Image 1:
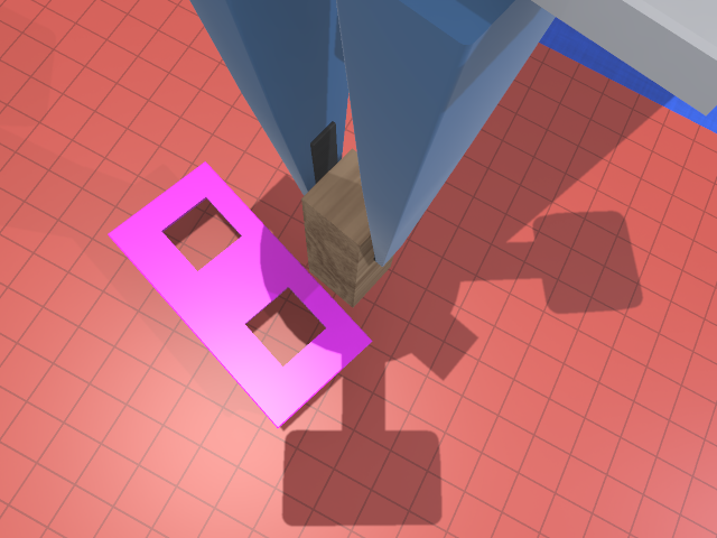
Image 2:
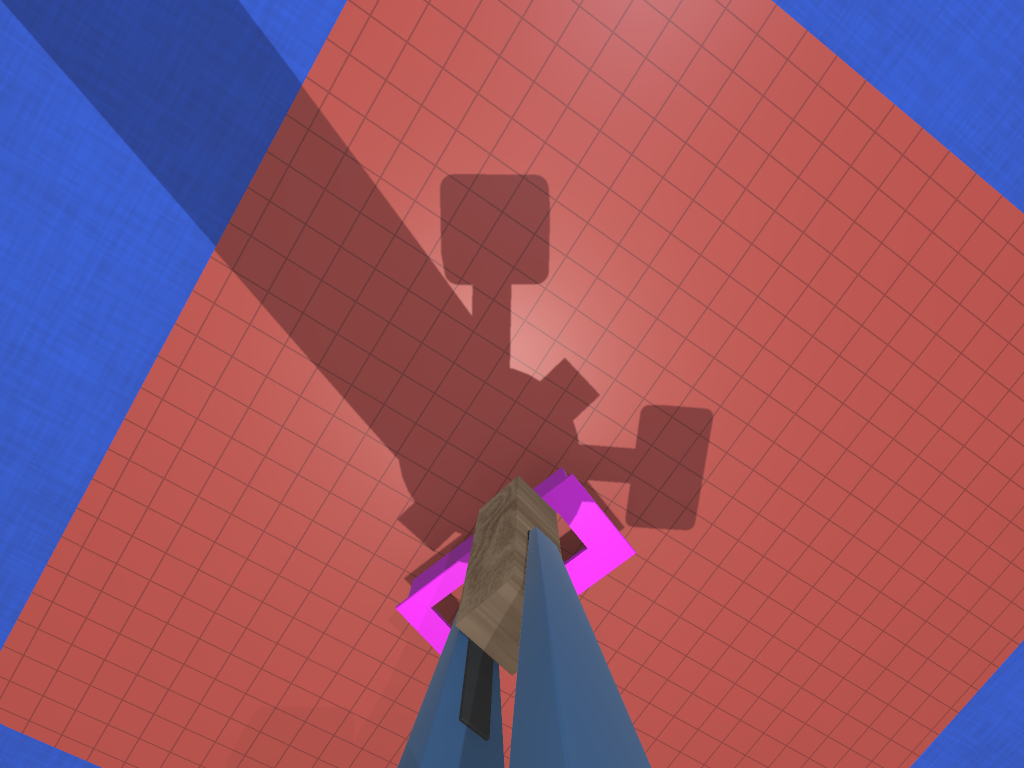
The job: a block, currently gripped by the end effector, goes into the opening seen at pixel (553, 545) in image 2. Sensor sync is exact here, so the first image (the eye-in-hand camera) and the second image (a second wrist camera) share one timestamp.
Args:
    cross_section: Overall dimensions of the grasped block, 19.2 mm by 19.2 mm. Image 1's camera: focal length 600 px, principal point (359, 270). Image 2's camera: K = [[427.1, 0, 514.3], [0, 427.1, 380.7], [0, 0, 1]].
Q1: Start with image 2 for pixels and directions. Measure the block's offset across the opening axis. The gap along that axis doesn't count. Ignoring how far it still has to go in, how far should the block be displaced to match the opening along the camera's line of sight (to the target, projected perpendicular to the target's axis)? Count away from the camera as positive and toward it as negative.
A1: +24.7 mm

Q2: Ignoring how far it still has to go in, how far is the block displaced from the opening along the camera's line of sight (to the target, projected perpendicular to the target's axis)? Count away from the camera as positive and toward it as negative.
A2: -24.7 mm

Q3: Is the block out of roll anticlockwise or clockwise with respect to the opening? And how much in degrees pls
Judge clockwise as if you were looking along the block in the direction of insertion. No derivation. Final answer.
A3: 6 degrees anticlockwise

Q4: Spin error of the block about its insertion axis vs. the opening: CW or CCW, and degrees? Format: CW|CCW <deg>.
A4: CCW 6

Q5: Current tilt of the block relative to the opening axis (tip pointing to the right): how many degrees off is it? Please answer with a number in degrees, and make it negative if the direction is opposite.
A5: 5

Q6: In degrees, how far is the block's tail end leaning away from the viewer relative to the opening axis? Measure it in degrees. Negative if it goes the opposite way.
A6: 2

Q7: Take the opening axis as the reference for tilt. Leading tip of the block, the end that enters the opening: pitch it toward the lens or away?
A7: Away
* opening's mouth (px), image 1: (285, 325)
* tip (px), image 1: (350, 268)
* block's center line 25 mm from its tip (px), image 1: (352, 239)
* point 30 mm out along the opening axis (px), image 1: (284, 306)
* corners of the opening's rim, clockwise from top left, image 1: (244, 323), (288, 286), (326, 327), (283, 366)
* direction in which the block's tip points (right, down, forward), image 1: [-0.04, 0.34, 0.94]
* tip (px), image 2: (517, 510)
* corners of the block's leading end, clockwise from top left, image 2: (479, 509), (518, 475), (555, 511), (516, 544)
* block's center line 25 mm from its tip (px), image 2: (515, 553)
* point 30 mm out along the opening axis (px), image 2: (565, 595)
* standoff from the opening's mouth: 0.0144 m
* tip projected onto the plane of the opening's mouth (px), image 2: (515, 493)
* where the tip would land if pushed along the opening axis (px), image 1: (346, 280)
